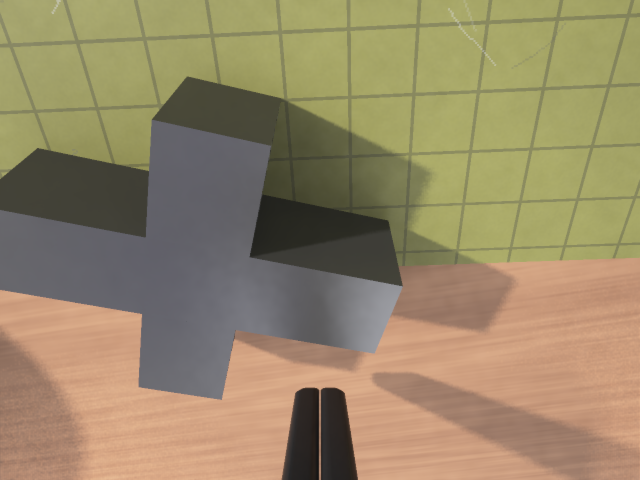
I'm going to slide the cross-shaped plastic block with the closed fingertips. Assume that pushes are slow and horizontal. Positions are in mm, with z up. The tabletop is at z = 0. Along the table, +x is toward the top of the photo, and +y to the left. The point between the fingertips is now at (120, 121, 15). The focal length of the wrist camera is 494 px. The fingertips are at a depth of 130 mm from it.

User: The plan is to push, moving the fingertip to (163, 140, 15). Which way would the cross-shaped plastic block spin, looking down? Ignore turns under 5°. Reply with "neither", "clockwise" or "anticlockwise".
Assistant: anticlockwise
